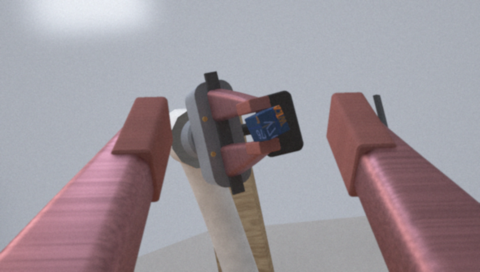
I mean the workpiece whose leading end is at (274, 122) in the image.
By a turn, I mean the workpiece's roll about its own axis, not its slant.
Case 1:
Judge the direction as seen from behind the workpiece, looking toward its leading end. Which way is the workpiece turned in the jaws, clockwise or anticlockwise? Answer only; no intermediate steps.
Clockwise

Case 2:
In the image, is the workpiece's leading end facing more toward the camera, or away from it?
Toward
